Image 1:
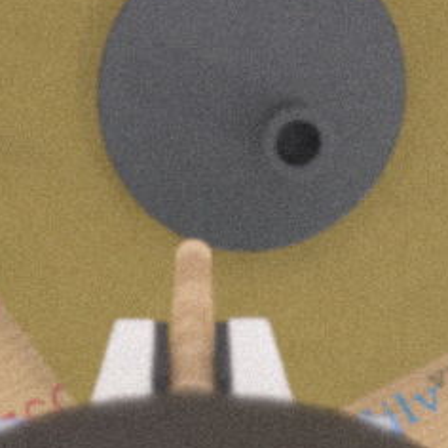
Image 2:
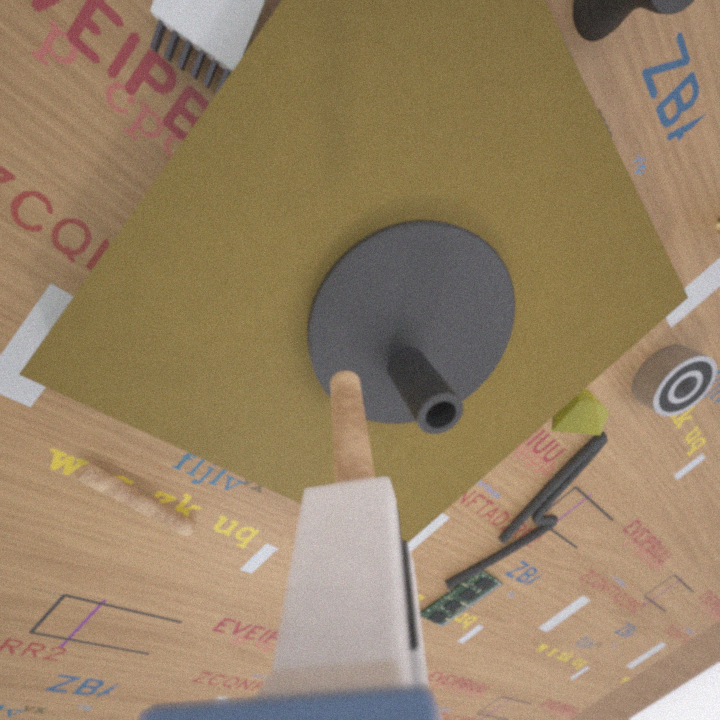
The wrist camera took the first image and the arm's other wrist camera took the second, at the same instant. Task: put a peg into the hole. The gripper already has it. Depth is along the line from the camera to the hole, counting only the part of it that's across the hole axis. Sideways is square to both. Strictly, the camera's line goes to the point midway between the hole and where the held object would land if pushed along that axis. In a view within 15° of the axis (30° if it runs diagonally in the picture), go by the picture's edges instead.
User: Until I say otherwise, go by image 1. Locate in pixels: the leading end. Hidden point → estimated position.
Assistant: (193, 254)
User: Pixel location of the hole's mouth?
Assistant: (298, 143)
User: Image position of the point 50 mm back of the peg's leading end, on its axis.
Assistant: (191, 382)
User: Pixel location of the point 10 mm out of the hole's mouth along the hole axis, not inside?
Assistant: (302, 149)
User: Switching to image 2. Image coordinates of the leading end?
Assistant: (344, 381)
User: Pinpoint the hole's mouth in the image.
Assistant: (441, 415)
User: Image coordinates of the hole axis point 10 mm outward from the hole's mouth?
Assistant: (456, 436)
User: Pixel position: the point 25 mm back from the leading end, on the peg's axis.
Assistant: (352, 455)
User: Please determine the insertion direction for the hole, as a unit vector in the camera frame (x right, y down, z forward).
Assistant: [-0.23, -0.46, 0.86]
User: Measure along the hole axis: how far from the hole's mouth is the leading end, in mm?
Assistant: 1 mm
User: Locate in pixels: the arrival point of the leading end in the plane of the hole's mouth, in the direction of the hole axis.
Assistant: (344, 380)
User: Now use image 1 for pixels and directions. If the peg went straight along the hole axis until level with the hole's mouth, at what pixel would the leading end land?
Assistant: (193, 253)
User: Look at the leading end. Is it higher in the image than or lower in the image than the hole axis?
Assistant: Lower
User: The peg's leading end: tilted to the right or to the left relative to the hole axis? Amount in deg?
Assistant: Left, 2.8°
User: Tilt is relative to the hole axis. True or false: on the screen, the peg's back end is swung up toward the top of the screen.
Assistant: False
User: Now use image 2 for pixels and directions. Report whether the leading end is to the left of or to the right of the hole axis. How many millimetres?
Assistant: Left, 18 mm
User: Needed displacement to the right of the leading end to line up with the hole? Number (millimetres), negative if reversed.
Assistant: 18
